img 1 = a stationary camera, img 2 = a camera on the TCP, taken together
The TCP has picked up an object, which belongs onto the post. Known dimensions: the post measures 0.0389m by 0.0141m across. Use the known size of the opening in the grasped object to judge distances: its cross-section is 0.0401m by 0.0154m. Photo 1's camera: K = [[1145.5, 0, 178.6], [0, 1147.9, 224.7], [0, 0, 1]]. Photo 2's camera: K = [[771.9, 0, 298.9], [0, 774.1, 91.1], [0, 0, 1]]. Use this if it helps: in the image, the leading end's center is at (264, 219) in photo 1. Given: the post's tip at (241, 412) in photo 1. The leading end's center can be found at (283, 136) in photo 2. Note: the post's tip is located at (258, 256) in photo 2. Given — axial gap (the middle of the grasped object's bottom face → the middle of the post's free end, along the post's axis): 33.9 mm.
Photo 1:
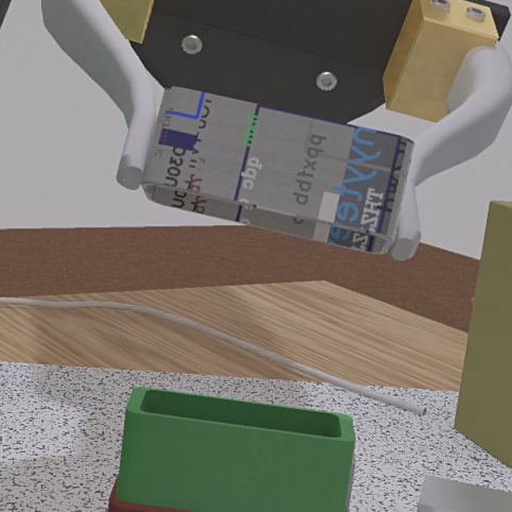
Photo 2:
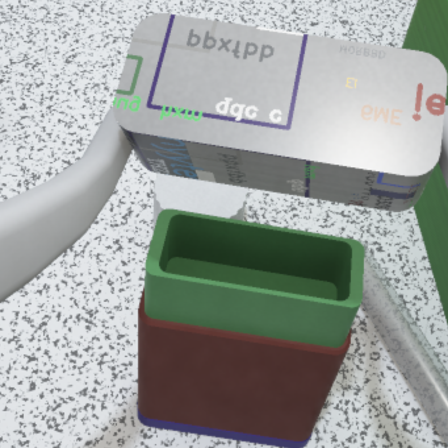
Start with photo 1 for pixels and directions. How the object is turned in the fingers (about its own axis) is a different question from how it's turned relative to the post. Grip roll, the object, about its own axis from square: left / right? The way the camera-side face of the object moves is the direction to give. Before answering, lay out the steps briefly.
Across its leading end, its midline runs from (142, 191) to (390, 248)
Square in the fingers, that would run from (142, 187) to (386, 251)
So it's rolled about 10° left
So: left
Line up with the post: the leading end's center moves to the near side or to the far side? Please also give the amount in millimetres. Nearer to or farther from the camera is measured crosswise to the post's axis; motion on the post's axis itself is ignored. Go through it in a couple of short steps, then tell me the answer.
Photo 1: leading end at (264, 219), post at (241, 412)
Photo 2: leading end at (283, 136), post at (258, 256)
Let g be the gap along the axis, d the offset away from photo 1's camera, and s the offset to the right in photo 1
s ≈ -0.1 mm
In photo 1 it looks 32.1 mm out along the axis: 0.95 g + 0.32 d = 32.1
In photo 2 it looks 17.9 mm out along the axis: 0.53 g - 0.85 d - 0.03 s = 17.9
Solving: g = 33.8 mm, d = 0.0 mm
So: 0.0 mm
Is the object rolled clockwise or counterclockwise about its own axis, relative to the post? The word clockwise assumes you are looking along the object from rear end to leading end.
clockwise
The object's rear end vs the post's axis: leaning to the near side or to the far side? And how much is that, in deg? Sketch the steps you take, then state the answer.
If it were straight, the object would be seen about 81° from end-on
It's seen about 101° from end-on
Its rear end leans 101 - 81 = 20° to the far side, so its leading end points to the near side
So: 20° to the far side
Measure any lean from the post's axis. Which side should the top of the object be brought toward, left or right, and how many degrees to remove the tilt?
Left, 6°
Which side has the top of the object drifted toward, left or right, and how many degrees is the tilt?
Right, 6°
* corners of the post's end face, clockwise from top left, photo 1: (134, 385), (351, 414), (356, 442), (123, 411)
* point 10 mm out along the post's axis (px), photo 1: (248, 357)
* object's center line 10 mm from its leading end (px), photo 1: (278, 162)
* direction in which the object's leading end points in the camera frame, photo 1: [-0.24, 0.96, -0.17]
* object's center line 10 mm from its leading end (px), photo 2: (282, 110)
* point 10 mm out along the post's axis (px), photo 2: (264, 225)
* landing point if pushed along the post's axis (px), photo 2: (258, 256)
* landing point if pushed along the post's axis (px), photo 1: (240, 412)
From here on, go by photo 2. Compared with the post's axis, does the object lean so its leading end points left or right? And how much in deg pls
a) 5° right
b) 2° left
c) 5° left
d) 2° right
a
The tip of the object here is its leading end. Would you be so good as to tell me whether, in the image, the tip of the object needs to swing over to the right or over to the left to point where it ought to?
It needs to swing 5° over to the left.
